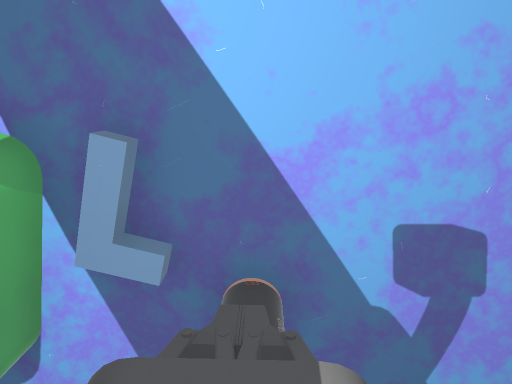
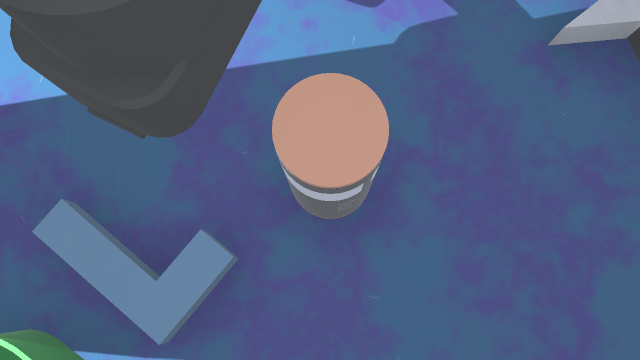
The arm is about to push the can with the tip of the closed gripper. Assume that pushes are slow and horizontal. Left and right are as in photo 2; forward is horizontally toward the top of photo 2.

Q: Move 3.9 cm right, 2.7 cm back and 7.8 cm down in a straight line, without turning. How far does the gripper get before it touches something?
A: About 4.8 cm
